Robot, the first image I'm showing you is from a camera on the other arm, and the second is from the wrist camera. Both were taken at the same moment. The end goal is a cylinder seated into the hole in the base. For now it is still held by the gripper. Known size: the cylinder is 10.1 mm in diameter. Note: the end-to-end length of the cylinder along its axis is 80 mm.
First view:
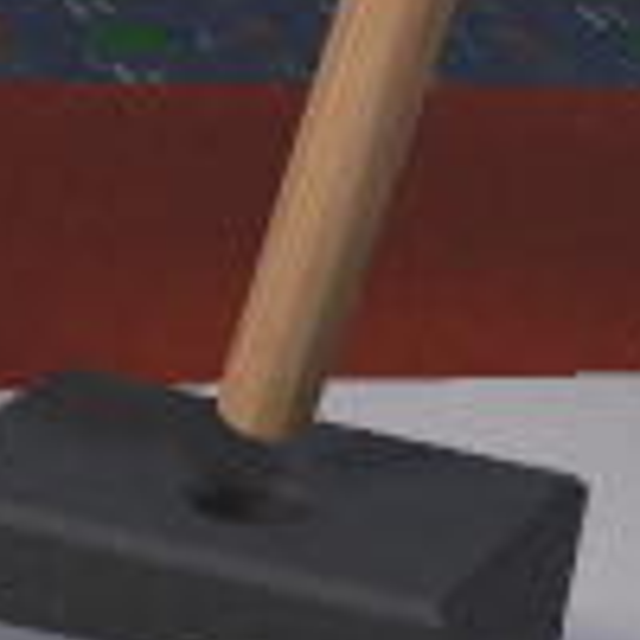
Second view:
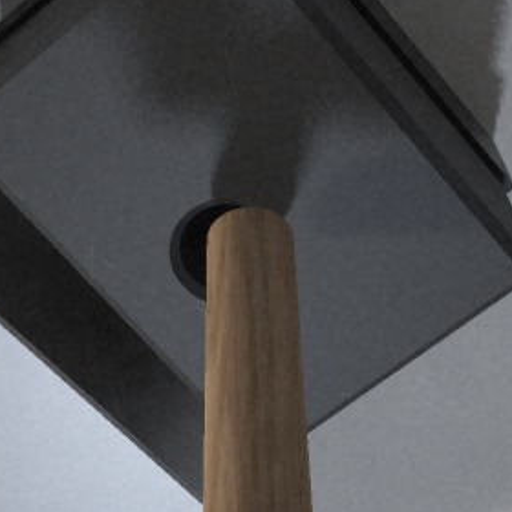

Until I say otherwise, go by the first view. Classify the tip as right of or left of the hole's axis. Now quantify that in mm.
0 mm
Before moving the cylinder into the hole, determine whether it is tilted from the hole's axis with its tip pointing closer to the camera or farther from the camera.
Farther
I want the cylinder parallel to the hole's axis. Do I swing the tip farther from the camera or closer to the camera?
Closer
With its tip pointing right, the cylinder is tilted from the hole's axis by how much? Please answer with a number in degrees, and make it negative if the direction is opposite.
-10
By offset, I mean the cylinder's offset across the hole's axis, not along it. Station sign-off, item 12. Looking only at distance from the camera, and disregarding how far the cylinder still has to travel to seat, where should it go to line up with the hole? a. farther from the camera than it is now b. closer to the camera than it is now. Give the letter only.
b
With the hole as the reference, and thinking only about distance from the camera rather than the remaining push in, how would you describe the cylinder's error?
Further from the camera than the target
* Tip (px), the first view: x=264, y=411
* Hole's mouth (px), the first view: x=252, y=499
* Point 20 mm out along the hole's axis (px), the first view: x=276, y=302
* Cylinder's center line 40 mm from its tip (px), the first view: x=384, y=41
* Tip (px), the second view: x=250, y=240
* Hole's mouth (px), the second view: x=227, y=252
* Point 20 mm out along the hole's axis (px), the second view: x=221, y=330
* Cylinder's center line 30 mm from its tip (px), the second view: x=255, y=439
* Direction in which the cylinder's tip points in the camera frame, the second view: [0.01, -0.58, 0.82]
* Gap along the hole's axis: 7 mm
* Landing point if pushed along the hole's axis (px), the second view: x=251, y=216
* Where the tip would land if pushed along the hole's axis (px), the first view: x=255, y=479
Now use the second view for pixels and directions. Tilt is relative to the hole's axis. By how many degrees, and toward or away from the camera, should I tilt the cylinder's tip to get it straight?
16 degrees, away from the camera.
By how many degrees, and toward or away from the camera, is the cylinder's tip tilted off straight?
16 degrees, toward the camera.
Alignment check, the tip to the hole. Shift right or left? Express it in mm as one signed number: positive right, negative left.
-3
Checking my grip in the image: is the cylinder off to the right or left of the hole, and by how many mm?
Right, 3 mm
